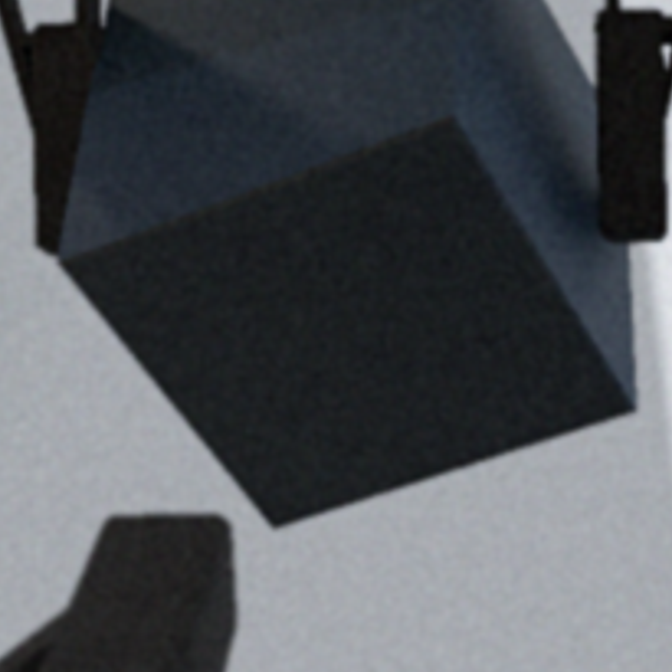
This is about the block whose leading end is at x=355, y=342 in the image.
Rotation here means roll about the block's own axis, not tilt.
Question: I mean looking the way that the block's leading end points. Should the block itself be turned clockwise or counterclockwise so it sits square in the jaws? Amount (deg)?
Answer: Counterclockwise, 23 degrees

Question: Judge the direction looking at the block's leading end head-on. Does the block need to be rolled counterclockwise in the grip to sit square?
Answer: No

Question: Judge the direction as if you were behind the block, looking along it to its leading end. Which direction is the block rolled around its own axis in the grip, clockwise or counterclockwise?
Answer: Clockwise

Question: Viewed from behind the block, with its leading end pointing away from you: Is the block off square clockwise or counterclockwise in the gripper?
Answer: Clockwise
